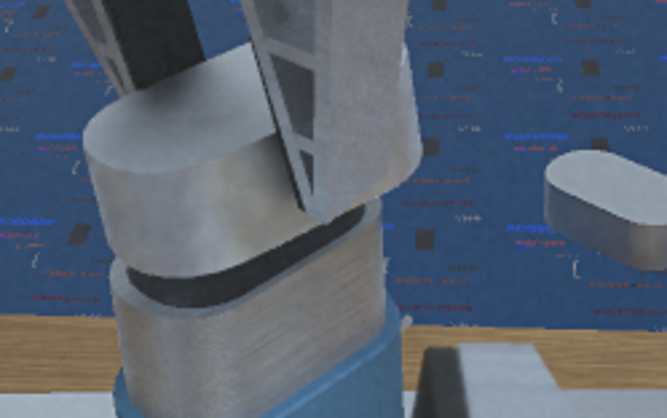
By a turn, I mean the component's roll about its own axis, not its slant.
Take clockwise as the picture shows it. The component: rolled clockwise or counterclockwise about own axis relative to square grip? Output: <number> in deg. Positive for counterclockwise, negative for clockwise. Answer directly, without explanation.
-9.9
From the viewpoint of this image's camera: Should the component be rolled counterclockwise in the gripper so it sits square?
Yes
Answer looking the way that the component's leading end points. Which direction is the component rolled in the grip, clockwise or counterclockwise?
Clockwise
